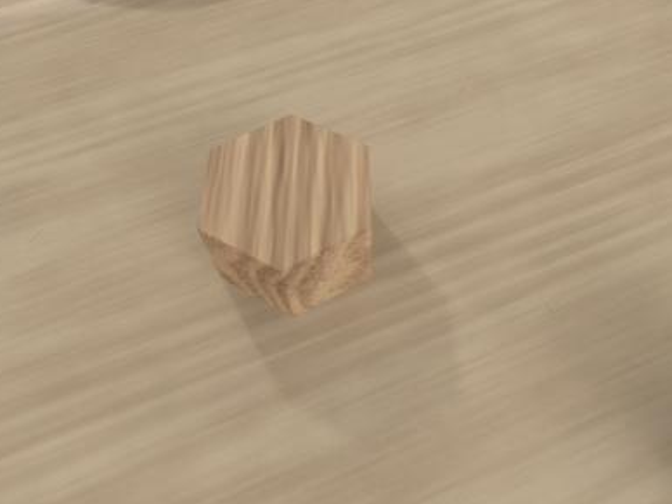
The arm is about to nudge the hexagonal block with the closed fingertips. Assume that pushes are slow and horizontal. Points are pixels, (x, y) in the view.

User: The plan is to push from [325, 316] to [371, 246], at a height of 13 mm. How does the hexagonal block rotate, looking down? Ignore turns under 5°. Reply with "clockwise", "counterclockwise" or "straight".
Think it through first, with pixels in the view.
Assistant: In the view, it goes mostly up.
The center of mass is at [292, 215]. Projected to the push's height, it's at [293, 221].
The push's line passes right of the center of mass.
Pushing up, right of the center of mass, turns it counterclockwise.
Answer: counterclockwise
